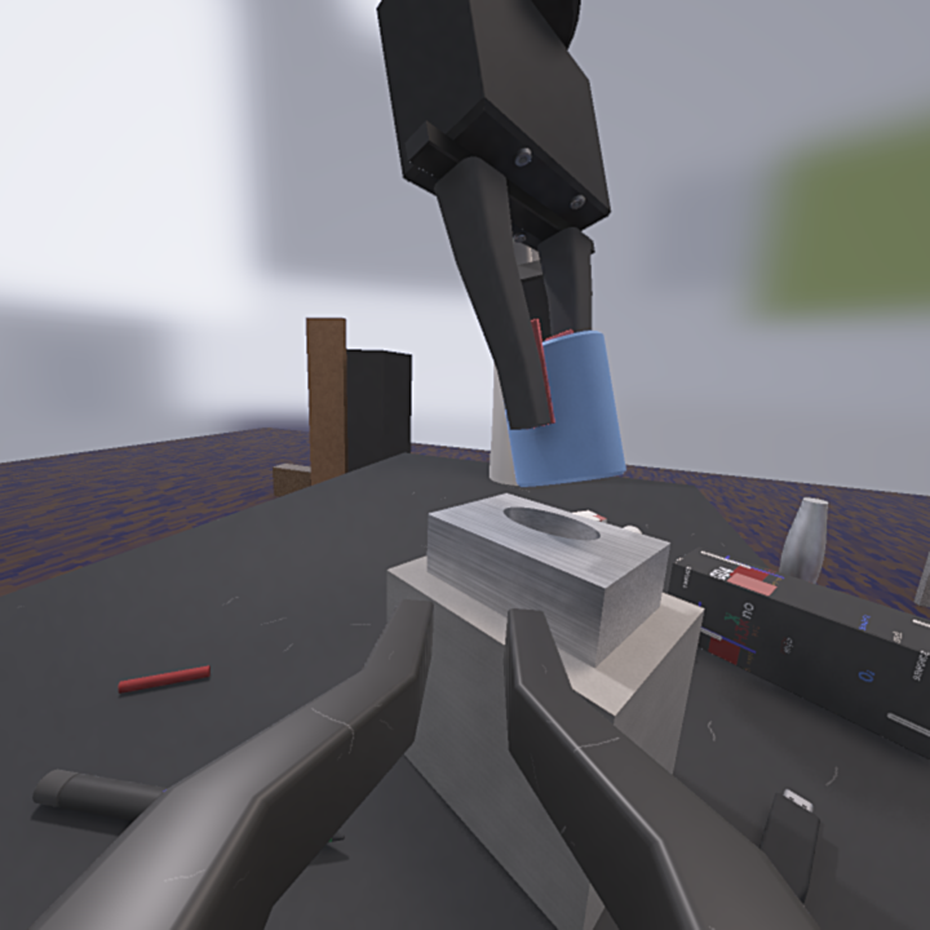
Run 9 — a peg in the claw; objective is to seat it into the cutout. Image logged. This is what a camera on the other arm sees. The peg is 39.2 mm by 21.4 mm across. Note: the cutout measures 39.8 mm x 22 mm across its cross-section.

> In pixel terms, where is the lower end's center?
(567, 480)

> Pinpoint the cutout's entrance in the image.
(548, 521)

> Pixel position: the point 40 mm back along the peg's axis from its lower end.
(548, 363)

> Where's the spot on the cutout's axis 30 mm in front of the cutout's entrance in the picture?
(556, 441)

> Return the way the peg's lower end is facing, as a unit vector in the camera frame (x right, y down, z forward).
[0.16, 0.99, -0.02]

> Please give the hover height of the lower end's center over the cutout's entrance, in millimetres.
18 mm

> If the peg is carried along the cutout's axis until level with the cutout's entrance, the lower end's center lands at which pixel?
(562, 531)

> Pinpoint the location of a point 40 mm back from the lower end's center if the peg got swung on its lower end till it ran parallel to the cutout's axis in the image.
(580, 358)

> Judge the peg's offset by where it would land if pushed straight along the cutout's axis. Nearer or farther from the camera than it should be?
nearer

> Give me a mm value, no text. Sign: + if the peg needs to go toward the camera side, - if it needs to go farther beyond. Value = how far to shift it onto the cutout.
-8

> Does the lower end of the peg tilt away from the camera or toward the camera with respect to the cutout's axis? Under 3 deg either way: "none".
toward

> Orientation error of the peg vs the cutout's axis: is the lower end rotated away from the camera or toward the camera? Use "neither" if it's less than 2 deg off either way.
toward

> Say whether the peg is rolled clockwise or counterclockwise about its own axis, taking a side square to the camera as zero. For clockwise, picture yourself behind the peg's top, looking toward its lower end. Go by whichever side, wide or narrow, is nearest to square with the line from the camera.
clockwise

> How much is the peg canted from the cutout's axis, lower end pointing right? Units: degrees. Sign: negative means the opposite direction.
+14.6
